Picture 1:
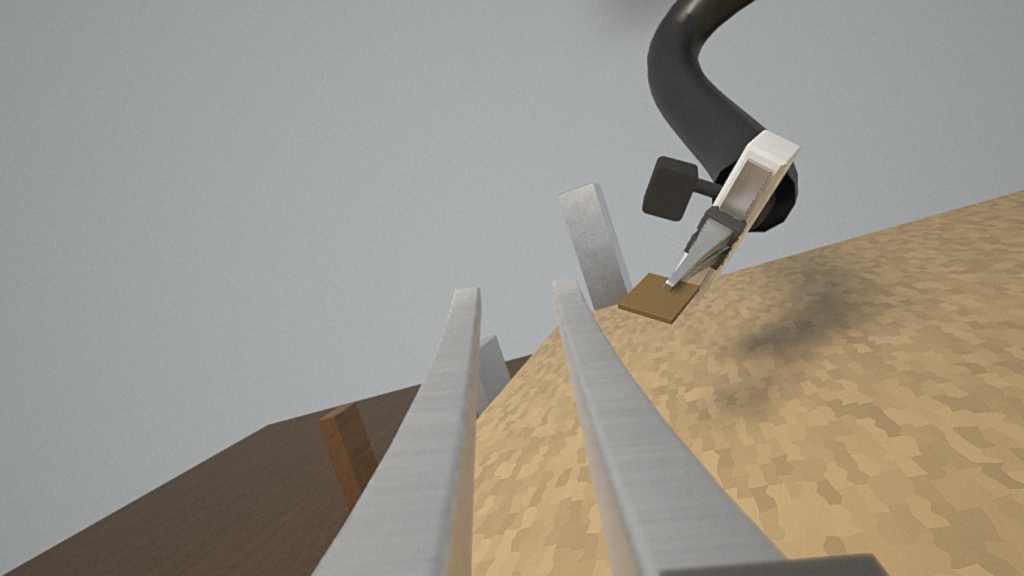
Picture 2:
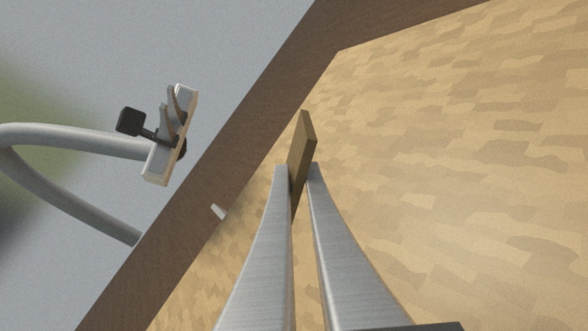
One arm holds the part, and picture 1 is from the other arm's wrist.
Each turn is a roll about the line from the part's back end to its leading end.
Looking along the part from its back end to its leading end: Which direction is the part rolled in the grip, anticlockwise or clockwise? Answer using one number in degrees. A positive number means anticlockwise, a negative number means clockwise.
-19.8

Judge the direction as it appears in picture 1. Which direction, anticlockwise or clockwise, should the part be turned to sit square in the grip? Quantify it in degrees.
19.8° clockwise

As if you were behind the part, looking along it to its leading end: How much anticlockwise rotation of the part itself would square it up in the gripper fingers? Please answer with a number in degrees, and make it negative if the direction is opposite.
19.8

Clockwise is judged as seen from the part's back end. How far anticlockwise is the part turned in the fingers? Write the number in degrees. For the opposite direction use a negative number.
-19.8
